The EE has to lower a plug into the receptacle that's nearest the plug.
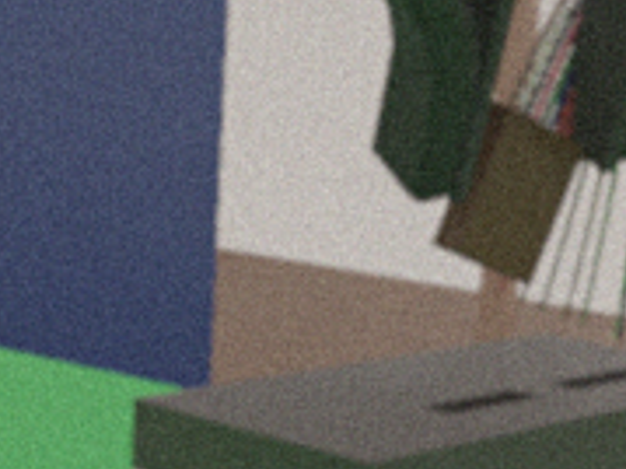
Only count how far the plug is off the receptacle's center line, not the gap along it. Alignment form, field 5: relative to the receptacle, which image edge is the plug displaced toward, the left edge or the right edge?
Left edge
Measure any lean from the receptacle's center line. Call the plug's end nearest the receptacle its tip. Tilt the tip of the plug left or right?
Right
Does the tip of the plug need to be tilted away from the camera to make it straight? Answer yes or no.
yes
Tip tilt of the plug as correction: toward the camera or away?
As correction, the tip should be tilted 9° away from the camera.
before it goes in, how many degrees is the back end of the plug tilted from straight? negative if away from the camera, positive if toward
-9°
